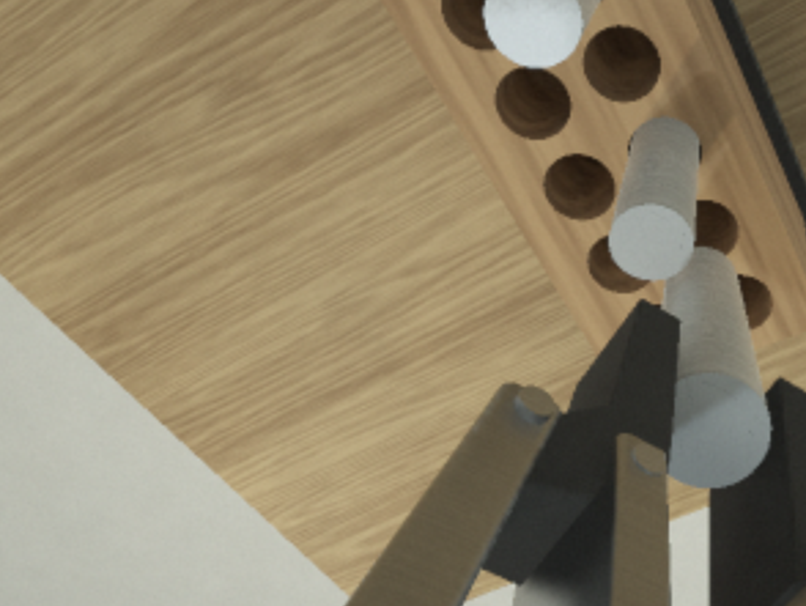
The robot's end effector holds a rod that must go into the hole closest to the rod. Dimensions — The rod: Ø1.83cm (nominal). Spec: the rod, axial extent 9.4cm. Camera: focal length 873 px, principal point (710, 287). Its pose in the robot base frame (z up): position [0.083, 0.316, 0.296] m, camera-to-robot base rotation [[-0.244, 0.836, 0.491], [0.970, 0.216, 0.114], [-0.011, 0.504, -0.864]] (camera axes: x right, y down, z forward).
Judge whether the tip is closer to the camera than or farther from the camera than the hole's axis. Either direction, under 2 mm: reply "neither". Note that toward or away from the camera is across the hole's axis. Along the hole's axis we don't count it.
neither

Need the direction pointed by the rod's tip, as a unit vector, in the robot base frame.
[0.28, 0.04, -0.96]

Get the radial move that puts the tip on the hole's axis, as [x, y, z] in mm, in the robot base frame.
[-0.1, 0.1, 0.0]

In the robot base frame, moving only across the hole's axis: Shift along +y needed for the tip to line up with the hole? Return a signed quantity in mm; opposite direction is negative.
0.1

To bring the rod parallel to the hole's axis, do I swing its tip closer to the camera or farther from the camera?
Closer

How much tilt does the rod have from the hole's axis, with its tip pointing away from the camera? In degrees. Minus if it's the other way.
16

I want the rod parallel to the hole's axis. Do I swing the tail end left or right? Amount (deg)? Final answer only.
Left, 1 degree

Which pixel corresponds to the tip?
(701, 282)

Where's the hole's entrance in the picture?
(703, 231)

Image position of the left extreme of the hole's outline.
(668, 230)

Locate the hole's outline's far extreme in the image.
(702, 262)

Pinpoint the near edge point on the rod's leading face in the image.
(702, 246)

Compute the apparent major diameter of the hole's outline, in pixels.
70 px

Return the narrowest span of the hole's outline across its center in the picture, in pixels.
63 px

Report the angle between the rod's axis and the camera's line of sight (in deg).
14 degrees

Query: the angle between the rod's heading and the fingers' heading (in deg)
16 degrees

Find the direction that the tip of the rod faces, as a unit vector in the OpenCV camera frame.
[-0.02, -0.24, 0.97]

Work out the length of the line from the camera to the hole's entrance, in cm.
24.4 cm

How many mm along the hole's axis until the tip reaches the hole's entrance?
28.3 mm

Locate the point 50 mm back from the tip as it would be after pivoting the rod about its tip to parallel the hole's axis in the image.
(696, 406)

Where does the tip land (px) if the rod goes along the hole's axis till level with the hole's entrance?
(703, 232)

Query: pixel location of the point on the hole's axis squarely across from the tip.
(701, 282)
